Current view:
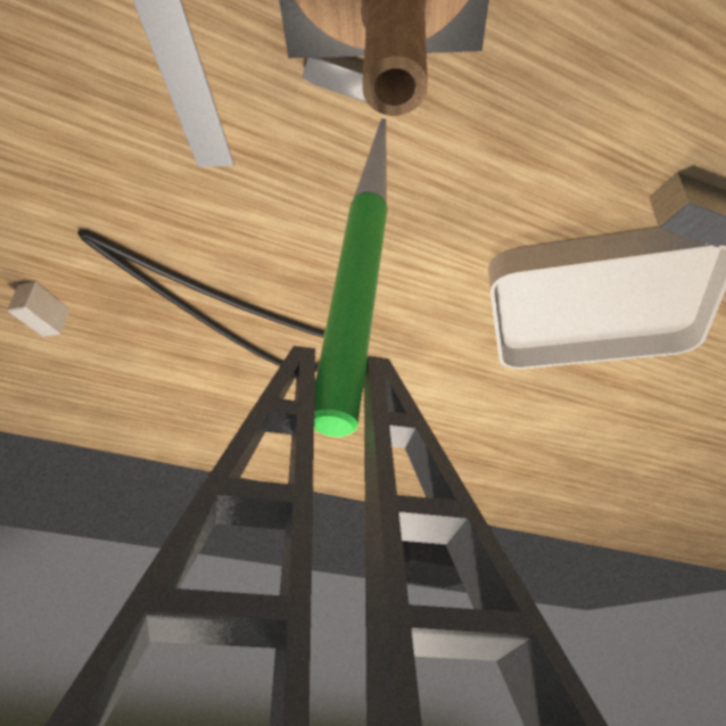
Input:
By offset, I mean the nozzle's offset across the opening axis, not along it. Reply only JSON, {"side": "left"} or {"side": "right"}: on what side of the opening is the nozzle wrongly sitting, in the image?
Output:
{"side": "left"}
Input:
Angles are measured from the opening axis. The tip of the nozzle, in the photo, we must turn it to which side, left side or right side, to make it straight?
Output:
left
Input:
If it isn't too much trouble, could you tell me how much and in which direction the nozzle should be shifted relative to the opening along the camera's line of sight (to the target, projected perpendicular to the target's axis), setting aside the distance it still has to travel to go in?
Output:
11.4 mm toward the camera
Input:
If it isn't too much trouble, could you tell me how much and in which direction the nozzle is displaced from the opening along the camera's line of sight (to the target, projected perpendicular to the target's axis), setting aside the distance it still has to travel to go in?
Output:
11.4 mm away from the camera
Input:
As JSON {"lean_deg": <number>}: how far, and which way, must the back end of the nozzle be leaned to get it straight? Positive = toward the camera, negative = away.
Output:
{"lean_deg": -4}
